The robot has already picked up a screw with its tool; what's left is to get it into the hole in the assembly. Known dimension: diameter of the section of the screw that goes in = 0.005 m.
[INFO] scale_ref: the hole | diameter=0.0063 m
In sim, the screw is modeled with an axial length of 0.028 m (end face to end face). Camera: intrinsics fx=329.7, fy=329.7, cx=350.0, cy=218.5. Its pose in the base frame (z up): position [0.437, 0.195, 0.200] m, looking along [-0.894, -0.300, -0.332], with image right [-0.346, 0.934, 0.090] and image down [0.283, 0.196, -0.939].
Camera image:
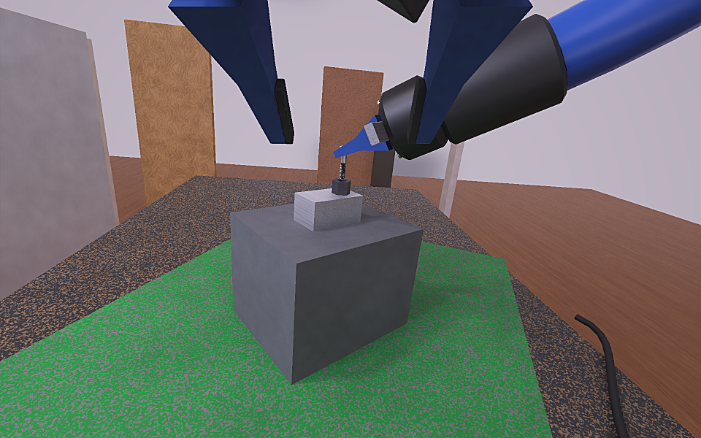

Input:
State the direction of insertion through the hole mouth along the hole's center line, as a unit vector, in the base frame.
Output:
[0.00, 0.00, -1.00]

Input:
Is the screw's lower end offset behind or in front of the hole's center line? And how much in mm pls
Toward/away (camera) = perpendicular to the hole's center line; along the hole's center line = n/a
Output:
Can't tell exactly from this view: somewhere between 12.0 mm in front and 5.0 mm behind. A closer look or another angle would help.

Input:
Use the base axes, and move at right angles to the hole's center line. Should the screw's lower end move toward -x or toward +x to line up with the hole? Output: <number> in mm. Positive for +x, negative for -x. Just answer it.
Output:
0.2

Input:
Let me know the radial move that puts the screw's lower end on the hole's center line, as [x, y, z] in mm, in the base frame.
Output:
[0.2, -0.1, 0.0]

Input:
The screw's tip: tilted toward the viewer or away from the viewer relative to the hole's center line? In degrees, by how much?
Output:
Can't tell exactly from this view: probably between 26 degrees toward and 15 degrees away. A closer look or another angle would help.

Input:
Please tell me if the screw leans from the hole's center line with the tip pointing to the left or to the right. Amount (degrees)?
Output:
0 degrees

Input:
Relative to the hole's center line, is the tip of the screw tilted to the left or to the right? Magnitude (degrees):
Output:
0 degrees

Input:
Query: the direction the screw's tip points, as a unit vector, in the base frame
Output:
[0.00, 0.00, -1.00]
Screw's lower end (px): (342, 178)
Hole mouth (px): (341, 180)
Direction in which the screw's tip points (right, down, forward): [-0.09, 0.94, 0.34]
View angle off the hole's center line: 77 degrees
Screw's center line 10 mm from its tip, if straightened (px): (343, 167)
